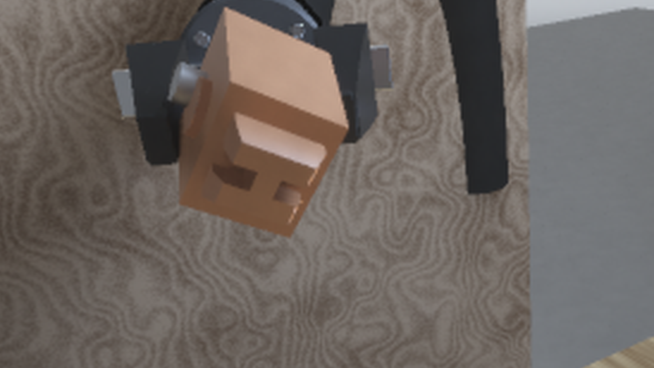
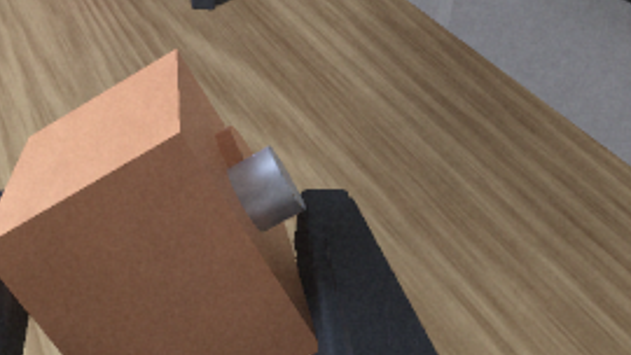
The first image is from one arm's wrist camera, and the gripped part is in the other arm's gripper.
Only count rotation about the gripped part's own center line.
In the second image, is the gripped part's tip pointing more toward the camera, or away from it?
Away
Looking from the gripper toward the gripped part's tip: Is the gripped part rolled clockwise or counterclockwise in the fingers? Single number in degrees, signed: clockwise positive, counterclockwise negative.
-31
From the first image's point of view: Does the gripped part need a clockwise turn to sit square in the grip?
No
